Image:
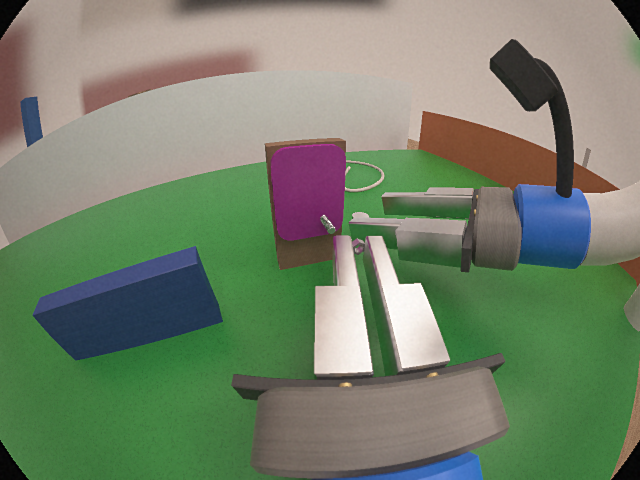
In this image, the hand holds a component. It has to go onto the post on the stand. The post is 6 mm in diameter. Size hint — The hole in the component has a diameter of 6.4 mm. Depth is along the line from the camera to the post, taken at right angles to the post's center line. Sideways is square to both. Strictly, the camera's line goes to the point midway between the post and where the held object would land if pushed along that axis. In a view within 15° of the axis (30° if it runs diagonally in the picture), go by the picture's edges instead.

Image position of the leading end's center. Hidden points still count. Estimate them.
(356, 244)

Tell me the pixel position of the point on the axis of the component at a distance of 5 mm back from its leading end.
(359, 248)

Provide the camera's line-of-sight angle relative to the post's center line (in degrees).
38.0°

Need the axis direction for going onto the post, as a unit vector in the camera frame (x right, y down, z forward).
[-0.30, -0.54, 0.78]

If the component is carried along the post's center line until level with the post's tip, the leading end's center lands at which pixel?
(343, 228)

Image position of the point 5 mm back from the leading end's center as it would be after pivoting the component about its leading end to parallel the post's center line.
(359, 248)

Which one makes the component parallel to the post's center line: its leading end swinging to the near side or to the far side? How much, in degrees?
Can't tell exactly from this view: somewhere between 21.0° to the near side and 8.0° to the far side. I'd look again from closer, or from another side.

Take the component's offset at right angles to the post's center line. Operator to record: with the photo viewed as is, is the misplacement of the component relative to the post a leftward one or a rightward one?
Rightward

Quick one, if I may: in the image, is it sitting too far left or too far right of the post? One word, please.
right

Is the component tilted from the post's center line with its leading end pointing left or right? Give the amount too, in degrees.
Hard to tell from this view: probably between 13.0° left and 15.0° right. A closer look or another angle would help.
